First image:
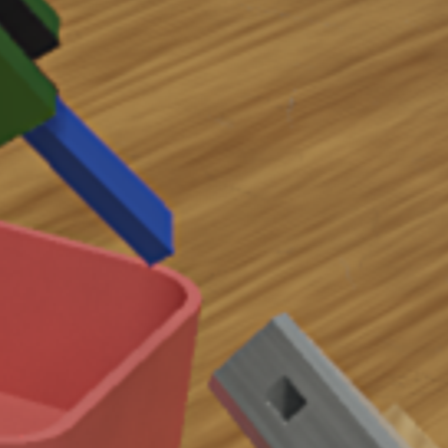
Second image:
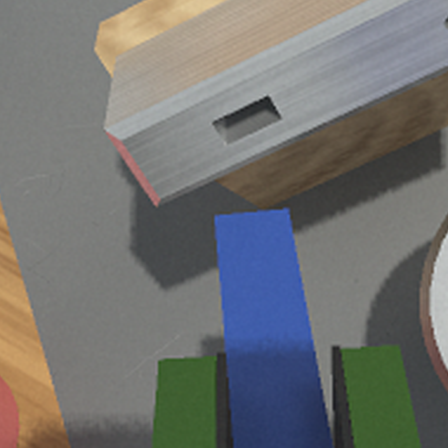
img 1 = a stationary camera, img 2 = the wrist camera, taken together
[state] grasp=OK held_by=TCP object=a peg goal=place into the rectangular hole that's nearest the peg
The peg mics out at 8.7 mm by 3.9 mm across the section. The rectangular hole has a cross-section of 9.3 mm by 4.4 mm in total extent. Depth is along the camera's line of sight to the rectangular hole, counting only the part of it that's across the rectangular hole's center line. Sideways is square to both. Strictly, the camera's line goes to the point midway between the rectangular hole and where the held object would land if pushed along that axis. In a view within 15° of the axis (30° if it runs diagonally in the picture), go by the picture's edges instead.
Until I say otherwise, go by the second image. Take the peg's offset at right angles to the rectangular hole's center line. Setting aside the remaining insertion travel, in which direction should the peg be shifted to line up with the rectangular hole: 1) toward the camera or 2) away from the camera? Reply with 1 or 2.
2
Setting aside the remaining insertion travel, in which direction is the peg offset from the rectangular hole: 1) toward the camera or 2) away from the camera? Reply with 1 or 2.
1
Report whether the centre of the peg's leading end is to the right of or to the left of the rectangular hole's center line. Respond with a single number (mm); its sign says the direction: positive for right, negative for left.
0
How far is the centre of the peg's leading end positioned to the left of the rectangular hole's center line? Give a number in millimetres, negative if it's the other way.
0
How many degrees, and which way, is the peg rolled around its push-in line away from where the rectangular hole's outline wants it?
24° clockwise.
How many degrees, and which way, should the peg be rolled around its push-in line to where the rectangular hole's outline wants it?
24° counterclockwise.
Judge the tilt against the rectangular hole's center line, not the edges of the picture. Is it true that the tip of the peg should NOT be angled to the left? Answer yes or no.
yes
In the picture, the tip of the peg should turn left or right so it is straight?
right
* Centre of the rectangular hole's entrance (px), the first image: x=284, y=399
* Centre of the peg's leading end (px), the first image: x=161, y=239
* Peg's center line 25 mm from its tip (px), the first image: x=47, y=124
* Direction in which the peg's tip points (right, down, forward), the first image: [0.63, 0.65, 0.42]
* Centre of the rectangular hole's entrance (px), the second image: x=246, y=120
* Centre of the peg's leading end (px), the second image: x=252, y=225
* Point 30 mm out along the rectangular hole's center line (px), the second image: x=253, y=236
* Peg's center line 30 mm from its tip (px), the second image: x=275, y=396
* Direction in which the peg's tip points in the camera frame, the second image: [-0.05, -0.54, 0.84]
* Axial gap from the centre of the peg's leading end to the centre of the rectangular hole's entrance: 32 mm
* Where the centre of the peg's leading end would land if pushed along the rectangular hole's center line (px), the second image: x=245, y=101
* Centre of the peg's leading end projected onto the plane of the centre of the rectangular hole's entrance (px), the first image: x=303, y=388
